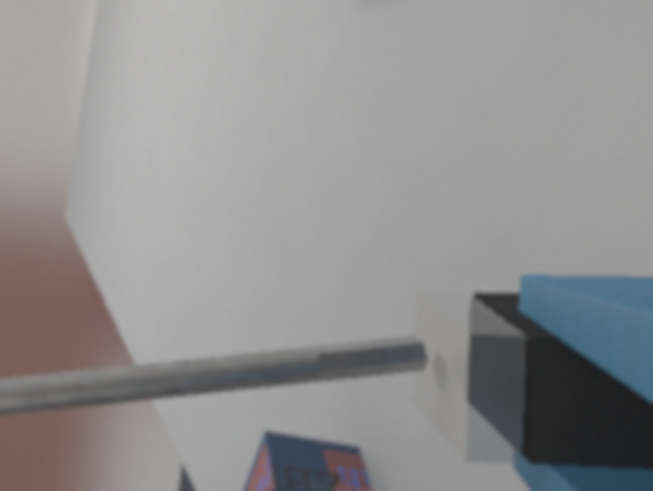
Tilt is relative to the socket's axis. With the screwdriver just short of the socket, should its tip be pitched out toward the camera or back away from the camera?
Out toward the camera
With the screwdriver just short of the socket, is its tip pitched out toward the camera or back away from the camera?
Back away from the camera
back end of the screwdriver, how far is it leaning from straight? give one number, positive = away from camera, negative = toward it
-3°
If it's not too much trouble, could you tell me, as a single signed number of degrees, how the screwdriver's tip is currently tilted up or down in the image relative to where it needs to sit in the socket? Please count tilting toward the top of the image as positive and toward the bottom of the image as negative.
+8°
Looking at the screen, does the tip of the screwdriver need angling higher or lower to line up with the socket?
Lower
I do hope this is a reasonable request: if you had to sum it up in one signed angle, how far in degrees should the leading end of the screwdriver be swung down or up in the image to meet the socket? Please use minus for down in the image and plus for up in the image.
-8°
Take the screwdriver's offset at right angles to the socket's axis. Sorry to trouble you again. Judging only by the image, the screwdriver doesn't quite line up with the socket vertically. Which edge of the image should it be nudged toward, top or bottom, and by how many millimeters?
Bottom, 2 mm
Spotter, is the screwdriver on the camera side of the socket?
Yes
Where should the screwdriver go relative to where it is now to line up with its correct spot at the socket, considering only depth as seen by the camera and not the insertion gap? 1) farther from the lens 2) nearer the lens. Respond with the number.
1
